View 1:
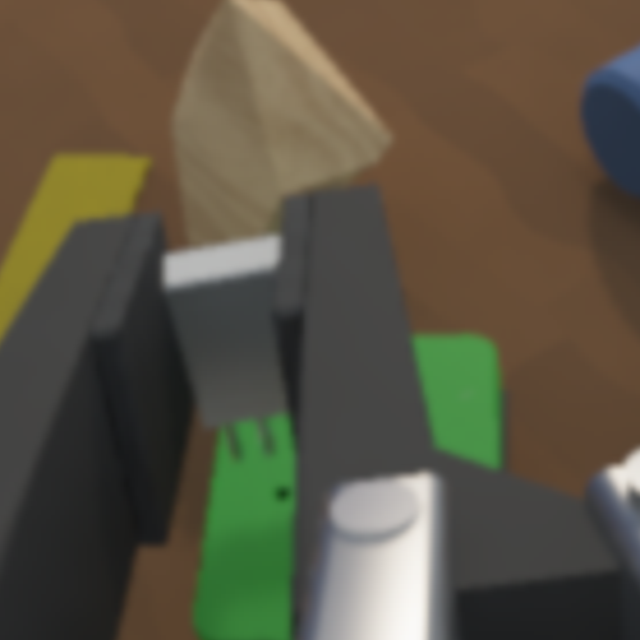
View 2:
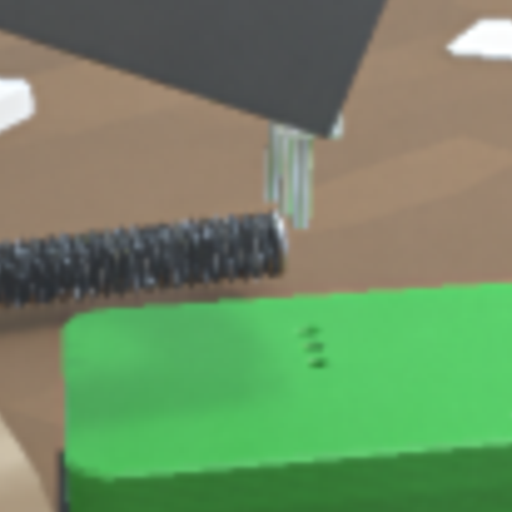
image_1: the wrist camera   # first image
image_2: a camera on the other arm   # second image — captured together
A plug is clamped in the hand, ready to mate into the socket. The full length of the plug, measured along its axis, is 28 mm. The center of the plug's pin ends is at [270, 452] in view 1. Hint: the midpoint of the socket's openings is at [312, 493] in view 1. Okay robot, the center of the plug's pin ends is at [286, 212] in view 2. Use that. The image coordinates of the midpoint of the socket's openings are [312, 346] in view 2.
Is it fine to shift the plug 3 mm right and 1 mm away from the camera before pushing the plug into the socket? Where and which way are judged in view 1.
Not yet. Tilt the plug's rear end 4° towards the camera, pivoting on its tip. Roll it 12° clockwise, as seen from its rear end. Then make that move, and guide it straight in.

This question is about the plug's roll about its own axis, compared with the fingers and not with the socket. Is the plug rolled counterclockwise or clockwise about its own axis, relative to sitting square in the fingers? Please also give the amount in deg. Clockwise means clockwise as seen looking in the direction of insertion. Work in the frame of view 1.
Counterclockwise, 5°
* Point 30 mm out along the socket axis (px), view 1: [272, 324]
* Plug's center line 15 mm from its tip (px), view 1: [247, 357]
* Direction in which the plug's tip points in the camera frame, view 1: [0.12, 0.72, 0.68]
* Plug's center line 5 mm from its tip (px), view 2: [289, 153]
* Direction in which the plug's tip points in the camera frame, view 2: [-0.11, 0.95, 0.30]
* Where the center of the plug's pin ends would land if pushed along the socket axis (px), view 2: [290, 334]
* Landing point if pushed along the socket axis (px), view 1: [284, 504]

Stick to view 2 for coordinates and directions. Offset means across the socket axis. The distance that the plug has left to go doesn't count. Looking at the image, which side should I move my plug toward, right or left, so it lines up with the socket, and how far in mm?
Right, 2 mm
